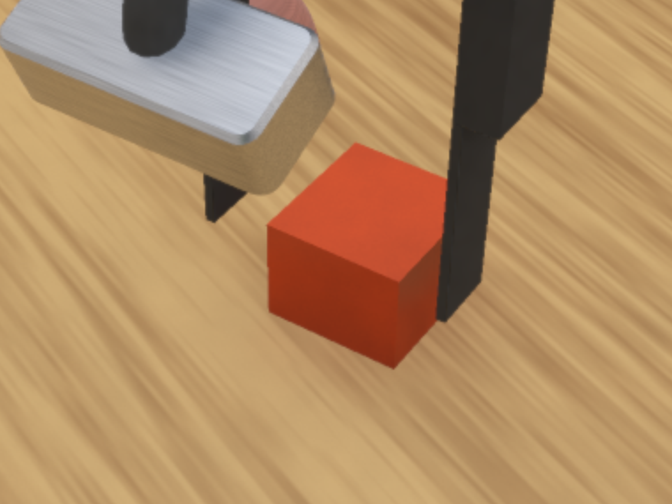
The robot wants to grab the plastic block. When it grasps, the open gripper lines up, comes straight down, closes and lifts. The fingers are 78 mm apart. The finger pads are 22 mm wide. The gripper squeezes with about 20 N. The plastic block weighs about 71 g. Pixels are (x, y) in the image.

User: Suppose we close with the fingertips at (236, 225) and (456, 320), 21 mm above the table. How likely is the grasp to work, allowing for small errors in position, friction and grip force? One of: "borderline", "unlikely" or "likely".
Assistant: likely
